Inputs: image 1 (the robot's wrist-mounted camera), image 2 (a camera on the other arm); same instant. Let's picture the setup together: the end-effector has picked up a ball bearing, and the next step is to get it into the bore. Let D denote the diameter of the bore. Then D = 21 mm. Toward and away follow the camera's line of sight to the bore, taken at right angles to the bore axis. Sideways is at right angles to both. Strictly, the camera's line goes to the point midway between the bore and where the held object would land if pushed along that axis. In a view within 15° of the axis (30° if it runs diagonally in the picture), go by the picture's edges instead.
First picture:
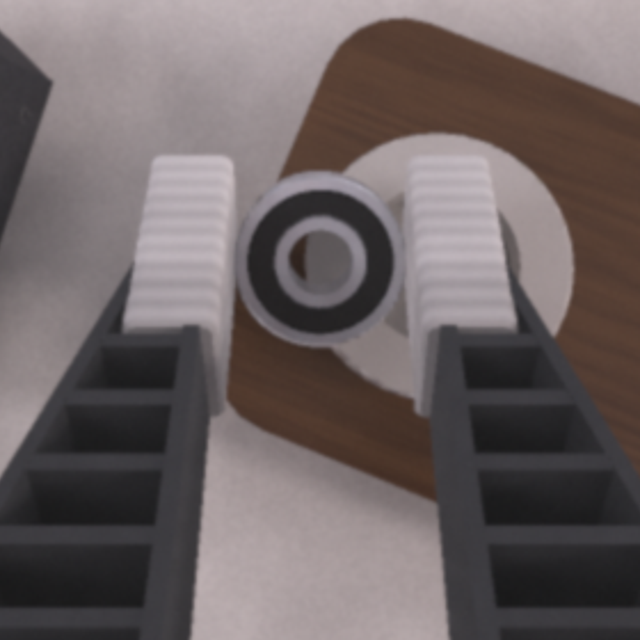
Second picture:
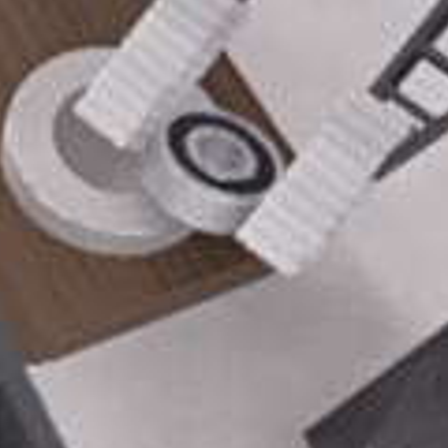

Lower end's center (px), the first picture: (319,253)
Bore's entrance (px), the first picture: (439,263)
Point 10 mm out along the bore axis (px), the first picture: (448,251)
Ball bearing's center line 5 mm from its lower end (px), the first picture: (320,260)
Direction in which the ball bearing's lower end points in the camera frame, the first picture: [-0.02, -0.17, 0.99]
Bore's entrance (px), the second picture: (118,137)
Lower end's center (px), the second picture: (203,183)
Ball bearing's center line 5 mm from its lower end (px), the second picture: (216,160)
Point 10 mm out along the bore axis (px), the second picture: (131,102)
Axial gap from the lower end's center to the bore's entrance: 5.0 mm
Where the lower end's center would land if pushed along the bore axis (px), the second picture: (195,200)
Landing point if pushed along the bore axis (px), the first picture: (319,259)
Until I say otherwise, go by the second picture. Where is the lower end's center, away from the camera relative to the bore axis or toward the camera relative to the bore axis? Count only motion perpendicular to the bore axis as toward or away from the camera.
Toward
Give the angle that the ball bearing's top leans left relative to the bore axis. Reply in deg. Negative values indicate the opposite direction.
-5
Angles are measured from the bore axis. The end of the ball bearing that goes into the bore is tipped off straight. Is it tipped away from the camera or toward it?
toward
